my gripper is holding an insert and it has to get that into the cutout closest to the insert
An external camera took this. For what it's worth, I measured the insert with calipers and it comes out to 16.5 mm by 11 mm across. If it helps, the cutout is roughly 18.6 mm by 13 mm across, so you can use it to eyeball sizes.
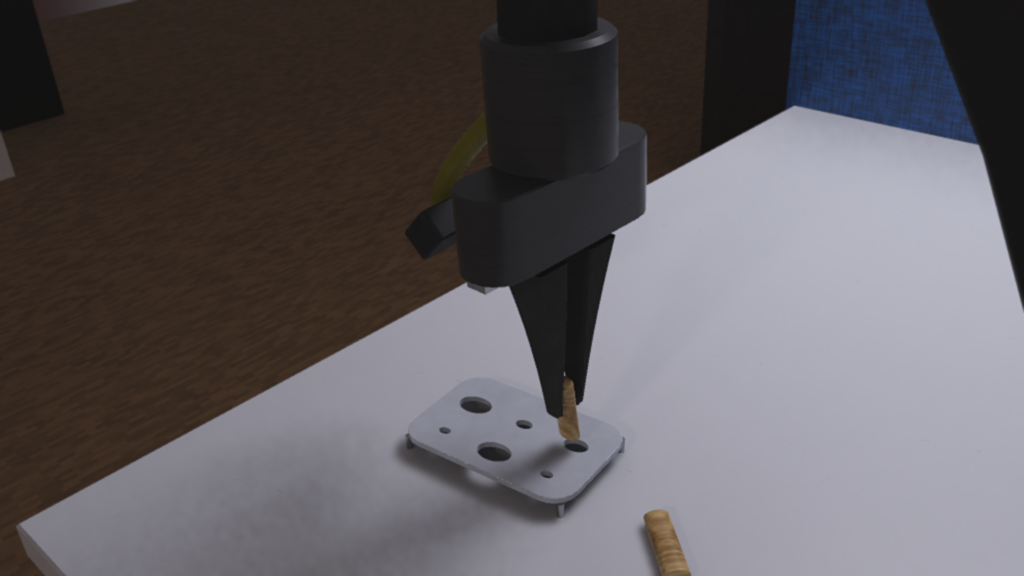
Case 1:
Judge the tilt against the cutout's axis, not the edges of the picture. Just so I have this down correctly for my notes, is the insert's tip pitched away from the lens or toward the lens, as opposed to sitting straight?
Away
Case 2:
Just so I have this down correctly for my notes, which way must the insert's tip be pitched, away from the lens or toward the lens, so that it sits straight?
Toward
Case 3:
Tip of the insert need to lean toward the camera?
Yes
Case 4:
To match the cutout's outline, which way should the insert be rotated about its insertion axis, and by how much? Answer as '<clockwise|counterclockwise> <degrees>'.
counterclockwise 8
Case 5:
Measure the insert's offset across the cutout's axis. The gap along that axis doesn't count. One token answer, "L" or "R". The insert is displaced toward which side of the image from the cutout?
L
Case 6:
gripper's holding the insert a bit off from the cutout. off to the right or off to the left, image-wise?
to the left
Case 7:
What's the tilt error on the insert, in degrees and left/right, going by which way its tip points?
5° right
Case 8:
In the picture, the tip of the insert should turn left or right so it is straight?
left
